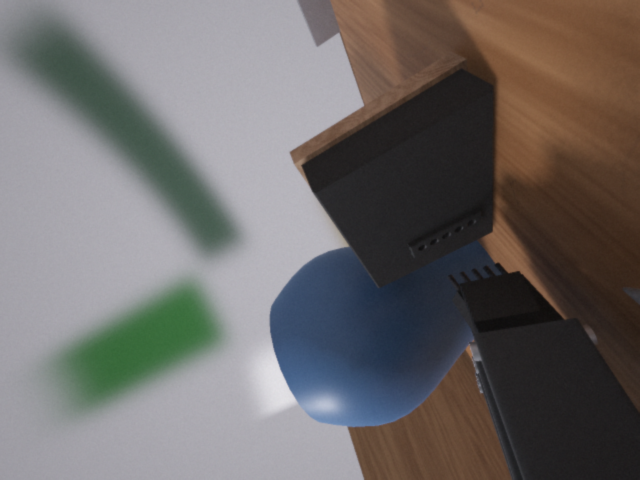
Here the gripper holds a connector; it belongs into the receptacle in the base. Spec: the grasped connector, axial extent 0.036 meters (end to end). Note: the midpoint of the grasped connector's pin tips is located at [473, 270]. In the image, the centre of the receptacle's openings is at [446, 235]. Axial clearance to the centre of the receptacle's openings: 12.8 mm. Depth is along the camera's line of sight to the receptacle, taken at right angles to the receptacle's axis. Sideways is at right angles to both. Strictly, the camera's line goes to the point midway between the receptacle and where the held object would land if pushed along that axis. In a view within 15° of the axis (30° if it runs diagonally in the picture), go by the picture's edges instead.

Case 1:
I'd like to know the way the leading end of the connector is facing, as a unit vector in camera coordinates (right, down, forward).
[-0.26, -0.70, 0.67]

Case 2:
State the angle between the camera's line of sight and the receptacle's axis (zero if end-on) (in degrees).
59°

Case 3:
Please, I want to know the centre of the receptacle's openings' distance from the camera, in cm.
12.4 cm

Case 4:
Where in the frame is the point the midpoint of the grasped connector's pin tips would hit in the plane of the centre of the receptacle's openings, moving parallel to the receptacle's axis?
[454, 245]

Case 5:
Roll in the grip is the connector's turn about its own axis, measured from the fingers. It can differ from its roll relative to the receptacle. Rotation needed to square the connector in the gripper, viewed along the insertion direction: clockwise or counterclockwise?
Counterclockwise

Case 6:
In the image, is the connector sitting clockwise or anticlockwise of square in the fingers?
clockwise

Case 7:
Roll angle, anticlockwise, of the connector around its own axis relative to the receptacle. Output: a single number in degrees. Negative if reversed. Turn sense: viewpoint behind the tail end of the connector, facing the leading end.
-25

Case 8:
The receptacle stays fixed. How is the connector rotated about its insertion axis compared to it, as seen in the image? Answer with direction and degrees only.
clockwise 25 degrees

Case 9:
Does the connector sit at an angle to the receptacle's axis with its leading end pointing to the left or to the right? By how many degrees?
0°

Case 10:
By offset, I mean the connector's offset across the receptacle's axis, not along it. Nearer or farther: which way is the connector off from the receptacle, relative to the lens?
Farther

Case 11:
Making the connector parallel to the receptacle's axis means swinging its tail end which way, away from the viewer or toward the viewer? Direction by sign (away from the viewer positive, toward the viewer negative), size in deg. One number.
0
